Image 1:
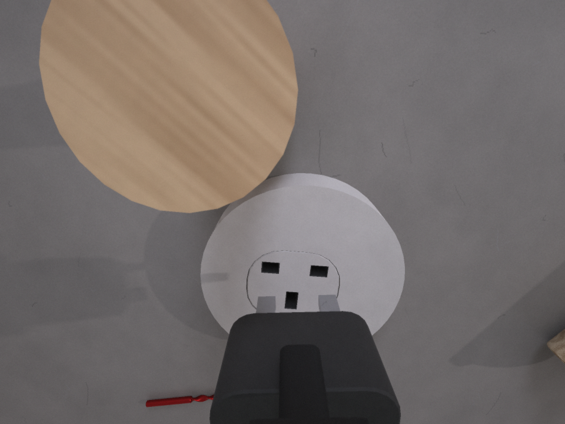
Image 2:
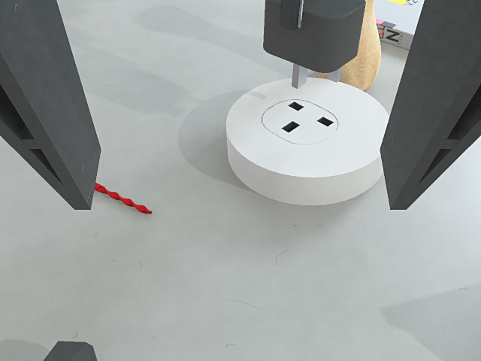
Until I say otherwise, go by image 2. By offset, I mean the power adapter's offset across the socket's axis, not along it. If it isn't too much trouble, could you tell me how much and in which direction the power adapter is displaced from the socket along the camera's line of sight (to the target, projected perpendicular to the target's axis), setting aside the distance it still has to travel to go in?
2 mm away from the camera

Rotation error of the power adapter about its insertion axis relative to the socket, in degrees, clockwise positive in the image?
-6

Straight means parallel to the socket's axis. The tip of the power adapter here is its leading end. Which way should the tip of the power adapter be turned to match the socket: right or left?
Right

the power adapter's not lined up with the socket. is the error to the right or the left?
to the right

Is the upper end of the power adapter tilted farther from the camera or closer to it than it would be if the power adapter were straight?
farther
